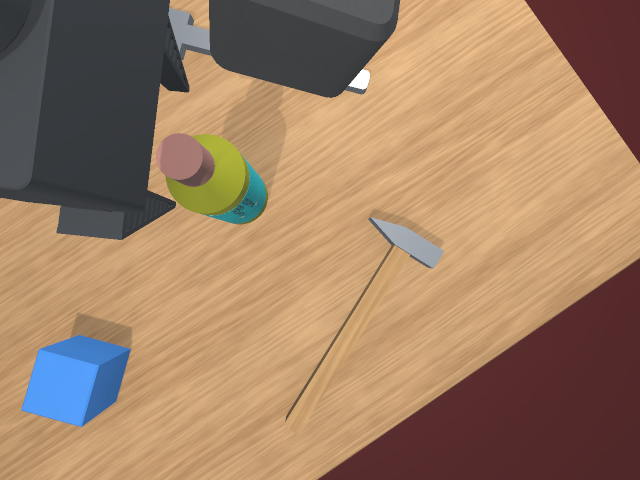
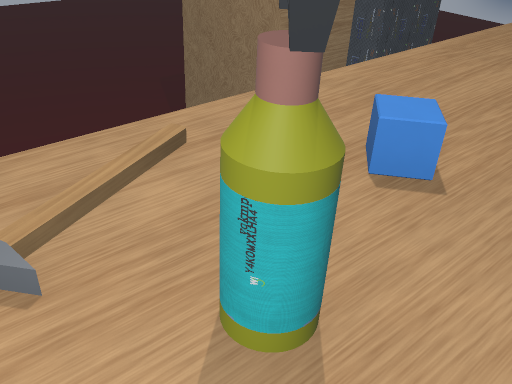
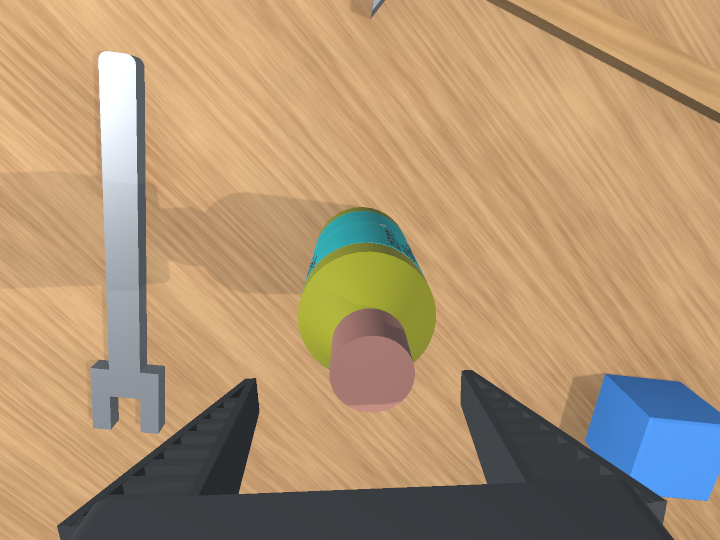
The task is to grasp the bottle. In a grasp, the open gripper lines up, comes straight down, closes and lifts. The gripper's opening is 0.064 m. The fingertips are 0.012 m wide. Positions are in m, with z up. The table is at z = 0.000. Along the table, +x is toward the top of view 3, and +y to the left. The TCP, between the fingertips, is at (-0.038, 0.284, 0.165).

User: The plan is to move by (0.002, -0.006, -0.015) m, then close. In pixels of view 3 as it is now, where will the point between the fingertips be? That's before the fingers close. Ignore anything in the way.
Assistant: (375, 364)

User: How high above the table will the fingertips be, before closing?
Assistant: 0.151 m

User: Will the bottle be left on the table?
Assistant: No.

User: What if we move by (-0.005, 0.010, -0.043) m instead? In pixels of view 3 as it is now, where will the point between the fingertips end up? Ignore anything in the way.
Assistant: (332, 345)

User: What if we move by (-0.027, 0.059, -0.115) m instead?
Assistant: (249, 326)

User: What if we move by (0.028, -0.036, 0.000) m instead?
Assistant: (478, 308)

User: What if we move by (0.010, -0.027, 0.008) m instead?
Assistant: (451, 372)
